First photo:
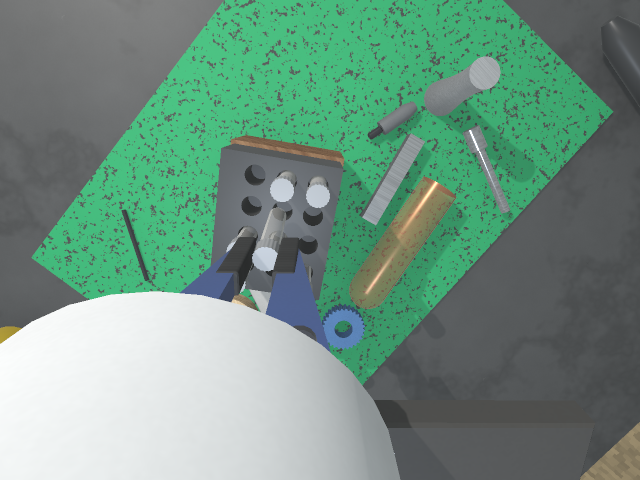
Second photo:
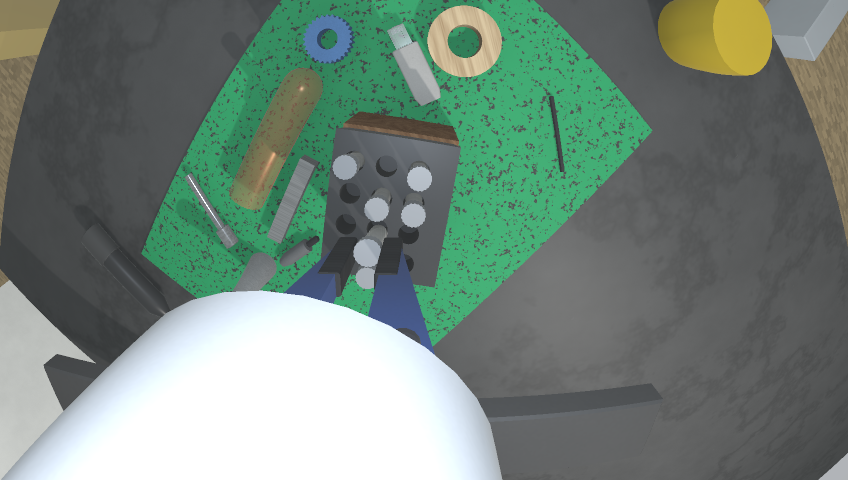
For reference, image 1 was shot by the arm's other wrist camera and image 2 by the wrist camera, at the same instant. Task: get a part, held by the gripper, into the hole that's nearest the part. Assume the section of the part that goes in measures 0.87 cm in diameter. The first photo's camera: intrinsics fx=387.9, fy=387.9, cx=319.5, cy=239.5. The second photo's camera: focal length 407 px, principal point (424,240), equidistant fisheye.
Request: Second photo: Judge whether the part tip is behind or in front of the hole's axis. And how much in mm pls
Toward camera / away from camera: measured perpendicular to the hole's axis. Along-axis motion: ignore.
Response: In front, 0.6 mm
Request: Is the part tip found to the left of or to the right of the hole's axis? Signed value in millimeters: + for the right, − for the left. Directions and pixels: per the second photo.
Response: 1.4
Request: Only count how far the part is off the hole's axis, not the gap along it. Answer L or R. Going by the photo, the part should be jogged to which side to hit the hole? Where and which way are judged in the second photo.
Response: L
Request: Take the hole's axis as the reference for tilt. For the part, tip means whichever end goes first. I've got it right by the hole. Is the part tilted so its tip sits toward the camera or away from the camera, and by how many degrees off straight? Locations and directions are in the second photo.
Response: Tip away from the camera, 6°
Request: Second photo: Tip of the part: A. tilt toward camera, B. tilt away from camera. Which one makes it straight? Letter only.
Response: A
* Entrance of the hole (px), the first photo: (282,211)
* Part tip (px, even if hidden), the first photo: (278,215)
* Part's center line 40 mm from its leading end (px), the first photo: (268,249)
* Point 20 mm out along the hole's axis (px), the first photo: (278,220)
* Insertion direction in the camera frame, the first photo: [0.00, -0.31, 0.95]
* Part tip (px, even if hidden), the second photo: (378,233)
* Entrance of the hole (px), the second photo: (377,229)
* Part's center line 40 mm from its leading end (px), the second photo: (369,248)
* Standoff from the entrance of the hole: 8.0 mm
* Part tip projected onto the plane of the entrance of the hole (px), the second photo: (380,229)
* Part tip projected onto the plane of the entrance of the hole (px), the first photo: (279,211)
